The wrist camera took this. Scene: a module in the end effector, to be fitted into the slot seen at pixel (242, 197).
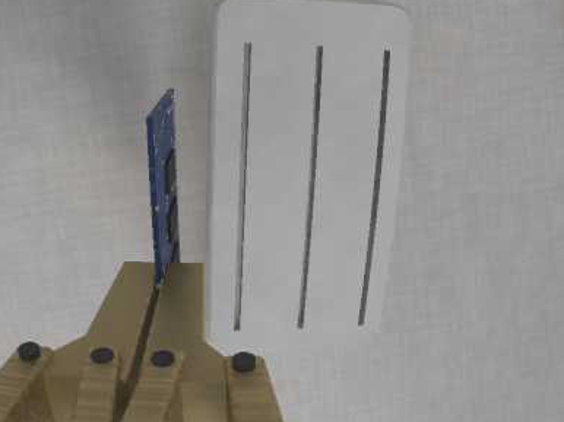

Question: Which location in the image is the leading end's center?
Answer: [177, 242]

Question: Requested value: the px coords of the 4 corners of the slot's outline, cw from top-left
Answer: [244, 49], [251, 49], [240, 325], [234, 325]

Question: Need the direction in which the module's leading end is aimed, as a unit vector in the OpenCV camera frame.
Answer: [0.00, -0.27, 0.96]

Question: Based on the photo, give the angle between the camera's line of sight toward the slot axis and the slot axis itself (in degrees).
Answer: 18

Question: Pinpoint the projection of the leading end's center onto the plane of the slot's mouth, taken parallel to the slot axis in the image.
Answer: [177, 235]

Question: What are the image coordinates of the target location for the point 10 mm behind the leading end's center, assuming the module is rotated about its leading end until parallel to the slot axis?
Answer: [176, 255]

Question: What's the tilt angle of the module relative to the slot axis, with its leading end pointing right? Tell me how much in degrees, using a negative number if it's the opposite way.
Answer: 6

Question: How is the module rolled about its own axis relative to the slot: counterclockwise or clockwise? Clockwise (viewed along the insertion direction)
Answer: counterclockwise

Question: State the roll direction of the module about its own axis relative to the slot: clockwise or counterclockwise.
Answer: counterclockwise

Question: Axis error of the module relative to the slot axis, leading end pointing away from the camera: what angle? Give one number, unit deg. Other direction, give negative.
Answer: -4

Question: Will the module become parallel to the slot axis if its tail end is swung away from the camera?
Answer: no

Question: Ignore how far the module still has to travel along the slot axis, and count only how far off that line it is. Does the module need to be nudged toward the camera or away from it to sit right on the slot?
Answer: Toward it

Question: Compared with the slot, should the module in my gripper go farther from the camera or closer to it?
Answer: It should go closer to the camera.
